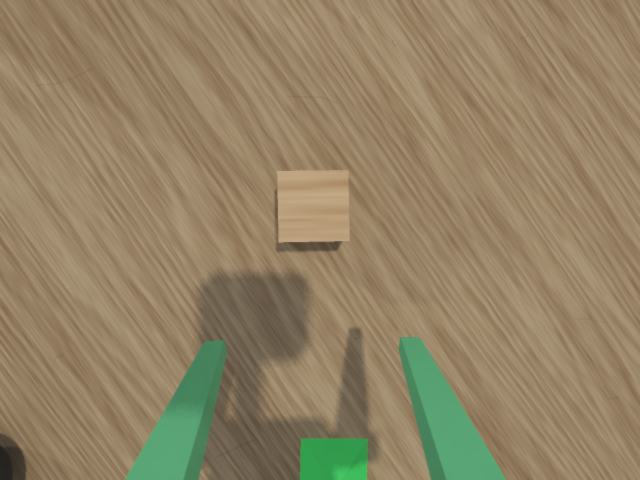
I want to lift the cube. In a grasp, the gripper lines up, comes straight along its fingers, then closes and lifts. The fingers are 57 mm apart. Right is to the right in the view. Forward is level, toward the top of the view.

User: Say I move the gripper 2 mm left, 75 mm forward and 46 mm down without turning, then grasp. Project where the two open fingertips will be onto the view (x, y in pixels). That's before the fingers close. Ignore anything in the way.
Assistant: [245, 148] and [371, 147]

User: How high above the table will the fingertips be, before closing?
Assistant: 32 mm

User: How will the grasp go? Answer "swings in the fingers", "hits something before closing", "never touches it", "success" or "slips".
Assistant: never touches it
